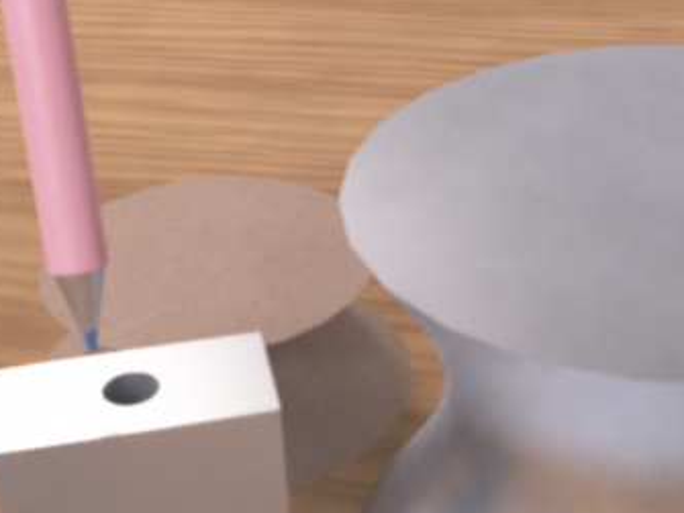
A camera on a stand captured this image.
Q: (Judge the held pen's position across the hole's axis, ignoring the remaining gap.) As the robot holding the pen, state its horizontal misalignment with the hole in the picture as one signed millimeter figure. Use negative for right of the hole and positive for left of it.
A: +4.9 mm
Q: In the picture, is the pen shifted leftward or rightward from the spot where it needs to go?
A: It's shifted leftward.
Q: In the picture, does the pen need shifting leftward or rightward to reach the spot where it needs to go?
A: It needs shifting rightward.
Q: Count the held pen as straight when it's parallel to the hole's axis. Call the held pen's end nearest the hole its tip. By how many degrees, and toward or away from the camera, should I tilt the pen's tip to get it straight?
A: 19.2 degrees, away from the camera.
